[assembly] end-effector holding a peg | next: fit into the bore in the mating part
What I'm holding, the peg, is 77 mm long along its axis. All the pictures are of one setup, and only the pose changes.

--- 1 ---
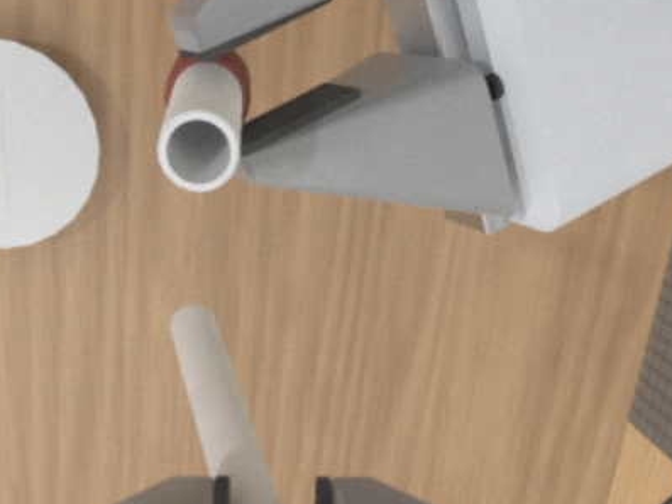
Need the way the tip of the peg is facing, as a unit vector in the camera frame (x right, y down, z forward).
[-0.19, -0.55, 0.81]

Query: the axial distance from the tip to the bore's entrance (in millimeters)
3.3

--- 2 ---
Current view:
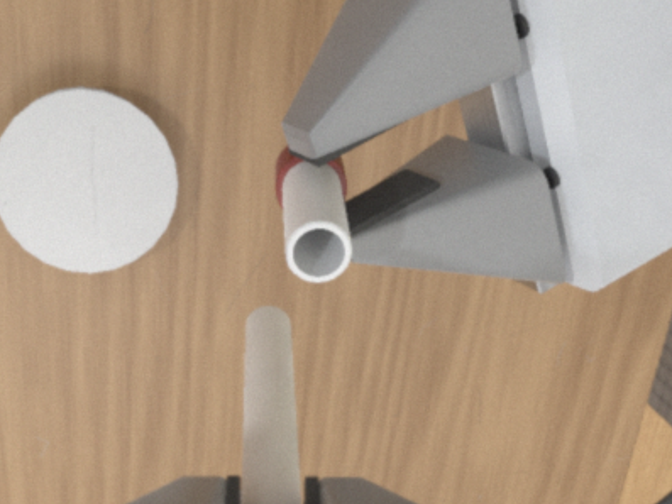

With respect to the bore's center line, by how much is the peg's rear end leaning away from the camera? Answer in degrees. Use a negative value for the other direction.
-3

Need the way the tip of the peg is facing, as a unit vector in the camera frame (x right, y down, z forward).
[0.00, -0.55, 0.84]

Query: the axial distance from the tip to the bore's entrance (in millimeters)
28.5

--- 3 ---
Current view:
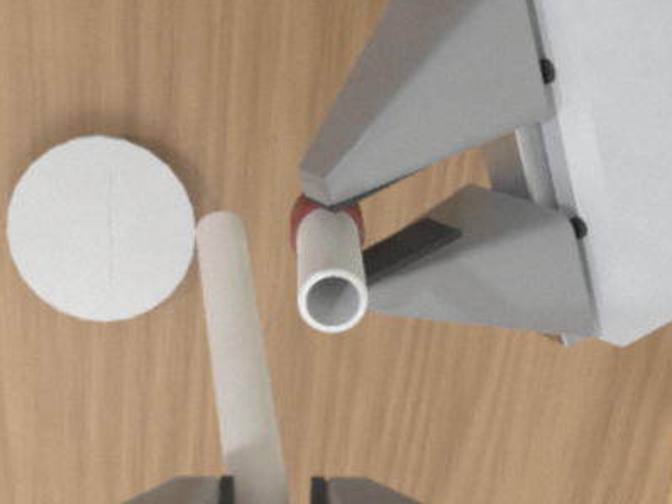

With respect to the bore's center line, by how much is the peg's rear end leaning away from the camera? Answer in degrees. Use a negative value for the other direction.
20

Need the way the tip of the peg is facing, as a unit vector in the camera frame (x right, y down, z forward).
[-0.12, -0.79, 0.60]

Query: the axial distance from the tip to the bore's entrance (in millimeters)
19.3

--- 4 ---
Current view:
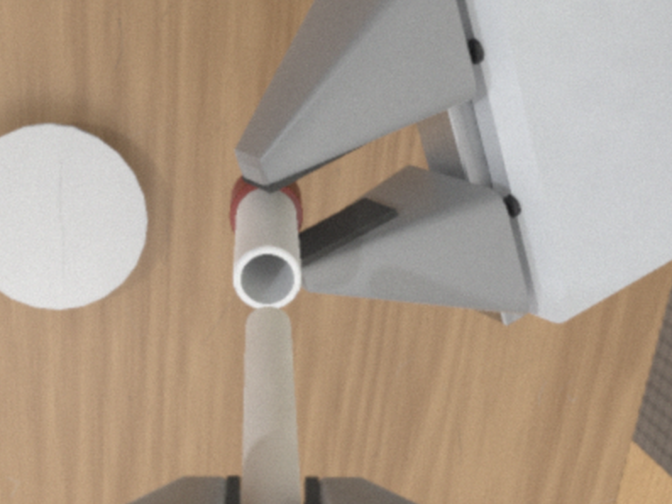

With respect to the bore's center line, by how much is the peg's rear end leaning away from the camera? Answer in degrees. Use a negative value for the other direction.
0

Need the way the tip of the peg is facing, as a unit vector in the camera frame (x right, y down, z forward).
[0.00, -0.55, 0.84]

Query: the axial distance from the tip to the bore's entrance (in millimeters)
19.9

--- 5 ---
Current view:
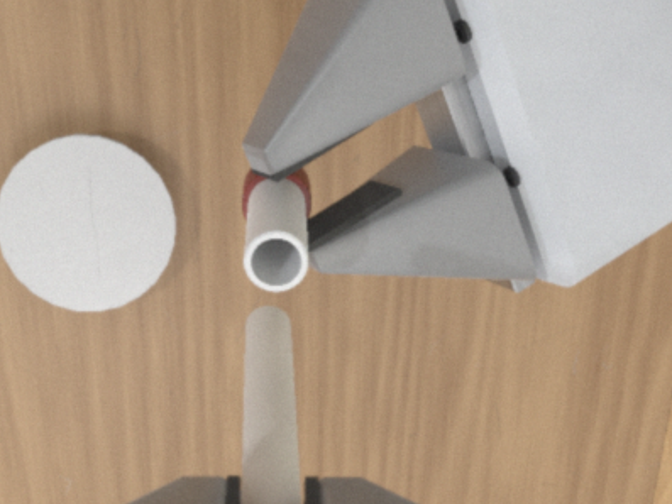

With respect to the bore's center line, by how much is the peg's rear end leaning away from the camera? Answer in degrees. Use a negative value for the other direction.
0

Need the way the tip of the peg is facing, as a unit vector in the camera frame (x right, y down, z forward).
[0.00, -0.55, 0.84]

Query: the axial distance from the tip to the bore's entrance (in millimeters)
32.7

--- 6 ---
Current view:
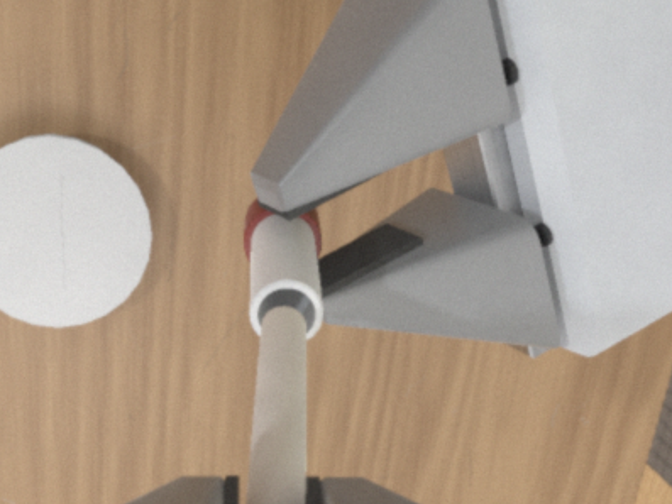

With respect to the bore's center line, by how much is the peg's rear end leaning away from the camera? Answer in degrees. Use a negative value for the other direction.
0

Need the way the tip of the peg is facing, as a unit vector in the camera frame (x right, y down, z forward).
[0.04, -0.55, 0.84]

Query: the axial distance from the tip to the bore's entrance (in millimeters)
4.7

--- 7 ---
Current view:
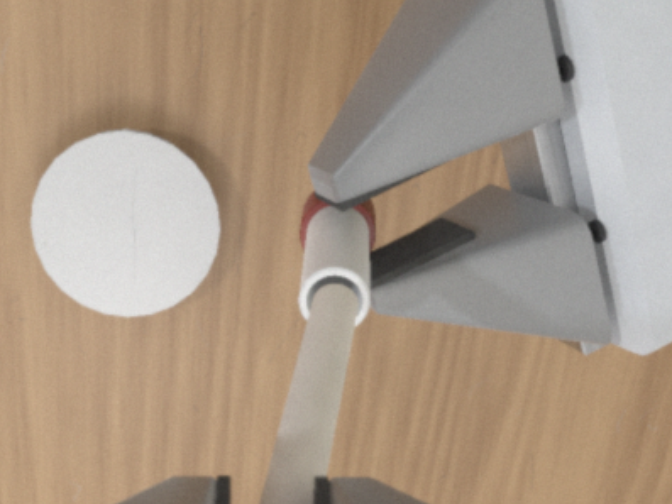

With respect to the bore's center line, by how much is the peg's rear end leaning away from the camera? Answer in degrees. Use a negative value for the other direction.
5

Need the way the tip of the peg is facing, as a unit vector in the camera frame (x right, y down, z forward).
[0.17, -0.61, 0.77]

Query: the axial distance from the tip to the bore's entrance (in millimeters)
12.1

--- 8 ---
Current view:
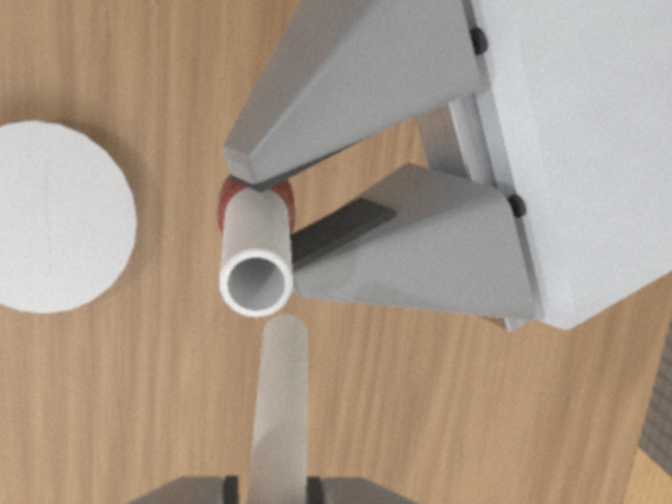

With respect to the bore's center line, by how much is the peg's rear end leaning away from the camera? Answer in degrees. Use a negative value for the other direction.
-2

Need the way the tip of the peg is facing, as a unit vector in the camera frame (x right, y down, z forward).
[0.05, -0.53, 0.85]

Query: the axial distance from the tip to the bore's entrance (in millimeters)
8.1
